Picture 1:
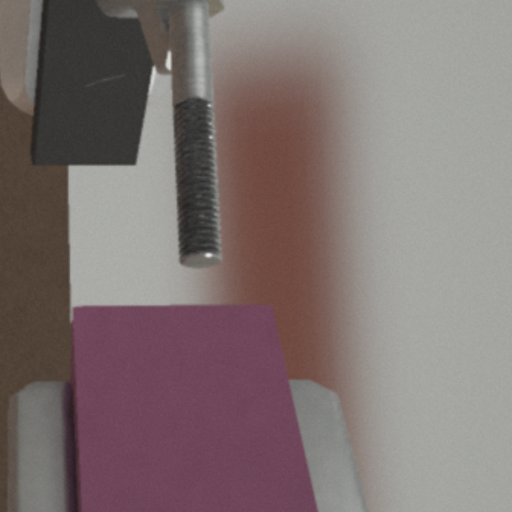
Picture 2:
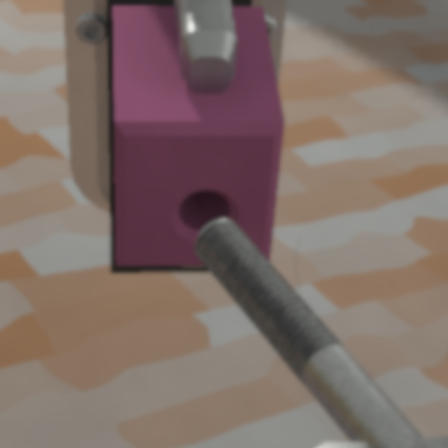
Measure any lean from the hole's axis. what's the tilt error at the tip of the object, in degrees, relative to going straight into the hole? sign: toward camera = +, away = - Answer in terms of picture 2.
+3°
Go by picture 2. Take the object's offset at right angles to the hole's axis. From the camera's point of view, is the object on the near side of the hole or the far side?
The near side.
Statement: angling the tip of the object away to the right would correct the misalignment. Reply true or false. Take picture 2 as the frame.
true
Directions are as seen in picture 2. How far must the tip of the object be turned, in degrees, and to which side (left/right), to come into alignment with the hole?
25 degrees, right
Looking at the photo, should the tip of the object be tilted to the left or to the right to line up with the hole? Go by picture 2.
To the right.
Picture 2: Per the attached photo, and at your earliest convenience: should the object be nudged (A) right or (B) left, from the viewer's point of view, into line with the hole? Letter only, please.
B
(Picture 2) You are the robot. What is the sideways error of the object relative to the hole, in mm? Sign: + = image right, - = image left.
+1 mm
